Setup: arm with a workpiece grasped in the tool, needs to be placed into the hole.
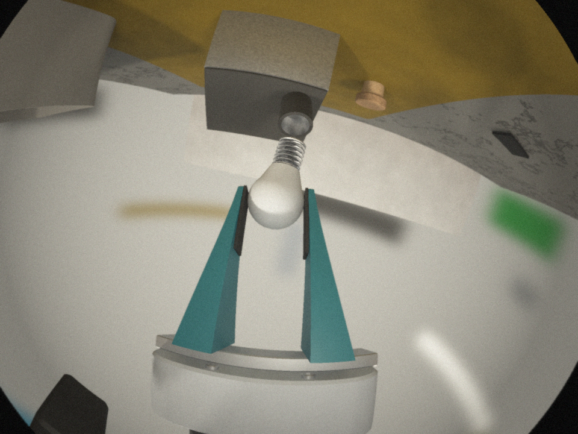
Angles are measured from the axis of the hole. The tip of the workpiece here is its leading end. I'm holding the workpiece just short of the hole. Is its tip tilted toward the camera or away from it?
Toward the camera.
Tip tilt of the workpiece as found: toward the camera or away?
As found, the tip is tilted 17° toward the camera.
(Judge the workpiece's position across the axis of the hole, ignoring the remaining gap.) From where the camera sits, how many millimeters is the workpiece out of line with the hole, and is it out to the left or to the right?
1 mm, to the left
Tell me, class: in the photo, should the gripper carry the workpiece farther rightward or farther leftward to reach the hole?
It should carry it farther rightward.
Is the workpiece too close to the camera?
No.
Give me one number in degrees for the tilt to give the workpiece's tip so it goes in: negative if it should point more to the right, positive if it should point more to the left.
+12°
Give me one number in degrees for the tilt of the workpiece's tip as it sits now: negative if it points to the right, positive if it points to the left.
-12°
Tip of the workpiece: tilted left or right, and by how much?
Right by 12°
